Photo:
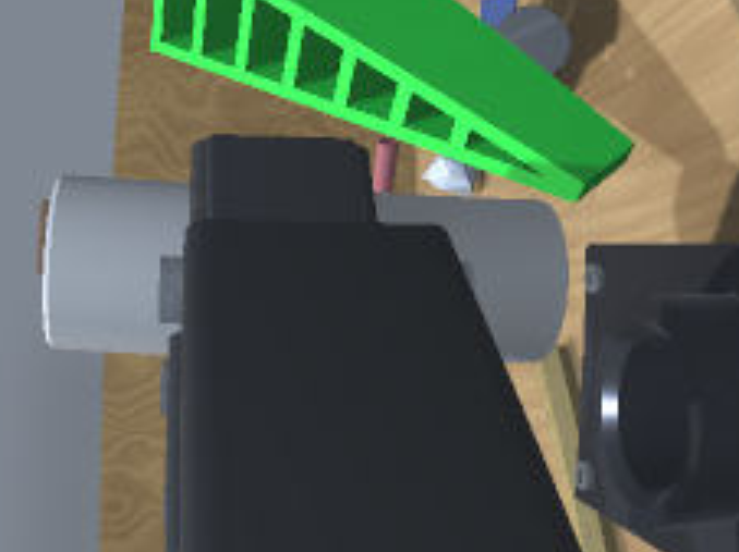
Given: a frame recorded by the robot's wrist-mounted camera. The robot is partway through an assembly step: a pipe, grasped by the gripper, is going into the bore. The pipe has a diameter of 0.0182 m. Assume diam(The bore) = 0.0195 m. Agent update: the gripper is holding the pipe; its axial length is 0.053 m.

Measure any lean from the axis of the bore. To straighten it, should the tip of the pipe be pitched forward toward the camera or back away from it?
The tip should be pitched forward toward the camera.
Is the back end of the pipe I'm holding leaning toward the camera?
Yes.
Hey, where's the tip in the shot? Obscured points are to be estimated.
(535, 281)
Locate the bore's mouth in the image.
(640, 414)
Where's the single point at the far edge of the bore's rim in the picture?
(606, 410)
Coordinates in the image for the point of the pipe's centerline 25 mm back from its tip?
(315, 275)
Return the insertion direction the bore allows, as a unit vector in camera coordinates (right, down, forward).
[1.00, 0.04, 0.08]
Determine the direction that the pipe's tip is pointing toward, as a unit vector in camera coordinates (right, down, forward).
[0.99, 0.06, 0.10]
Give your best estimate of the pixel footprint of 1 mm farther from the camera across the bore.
3.9
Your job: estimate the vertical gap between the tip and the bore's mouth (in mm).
14
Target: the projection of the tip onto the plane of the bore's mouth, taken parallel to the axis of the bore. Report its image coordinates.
(646, 279)
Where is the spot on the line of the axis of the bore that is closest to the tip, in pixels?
(529, 420)
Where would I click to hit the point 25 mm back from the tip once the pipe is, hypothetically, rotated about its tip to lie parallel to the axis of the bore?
(314, 279)
